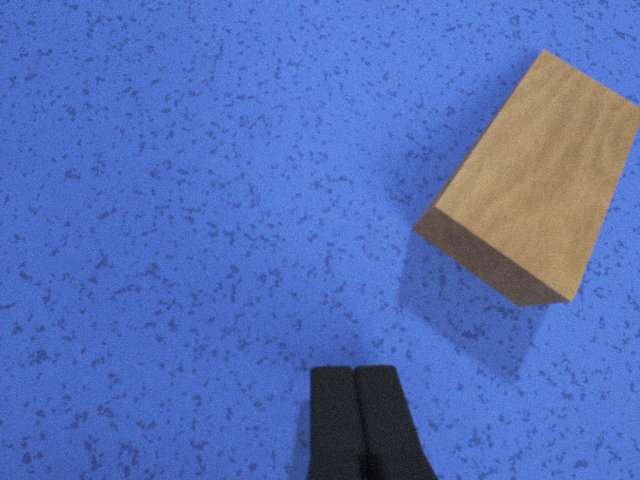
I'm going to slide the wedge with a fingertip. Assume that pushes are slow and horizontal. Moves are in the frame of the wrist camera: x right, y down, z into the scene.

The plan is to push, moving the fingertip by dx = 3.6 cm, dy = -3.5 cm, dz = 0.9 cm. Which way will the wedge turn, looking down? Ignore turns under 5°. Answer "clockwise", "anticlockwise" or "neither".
neither

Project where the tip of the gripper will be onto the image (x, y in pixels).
(481, 236)

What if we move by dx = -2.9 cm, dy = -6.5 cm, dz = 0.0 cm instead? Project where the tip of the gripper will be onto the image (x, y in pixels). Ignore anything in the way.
(233, 114)
